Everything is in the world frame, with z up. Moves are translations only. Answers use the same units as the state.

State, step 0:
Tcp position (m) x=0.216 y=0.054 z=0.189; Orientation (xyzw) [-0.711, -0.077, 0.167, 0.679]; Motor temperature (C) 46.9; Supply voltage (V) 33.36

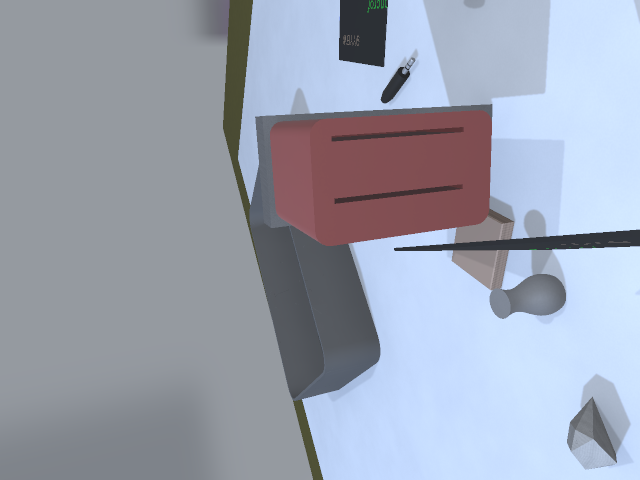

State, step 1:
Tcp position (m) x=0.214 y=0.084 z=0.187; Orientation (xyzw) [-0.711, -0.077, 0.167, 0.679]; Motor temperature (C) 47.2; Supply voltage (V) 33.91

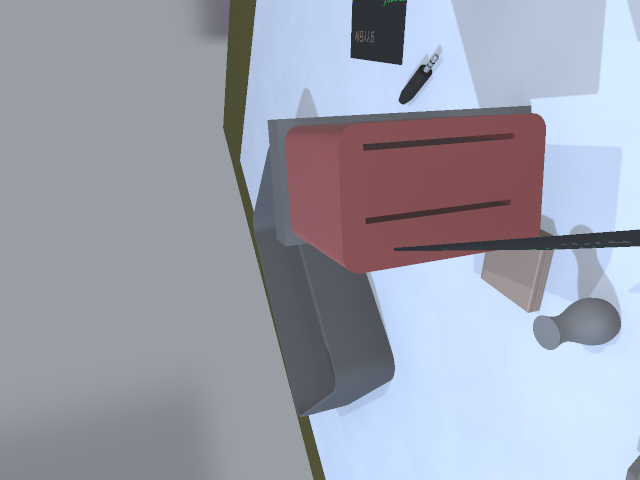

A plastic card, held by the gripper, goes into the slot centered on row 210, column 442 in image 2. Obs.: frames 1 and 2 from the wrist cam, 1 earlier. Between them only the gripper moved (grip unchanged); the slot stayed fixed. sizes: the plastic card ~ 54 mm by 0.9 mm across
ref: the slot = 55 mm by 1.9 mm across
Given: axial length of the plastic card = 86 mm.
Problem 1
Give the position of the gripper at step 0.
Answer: x=0.216 y=0.054 z=0.189
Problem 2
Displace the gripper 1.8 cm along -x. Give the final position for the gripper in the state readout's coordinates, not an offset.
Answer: x=0.196 y=0.084 z=0.187
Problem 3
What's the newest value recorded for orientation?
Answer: [-0.711, -0.077, 0.167, 0.679]
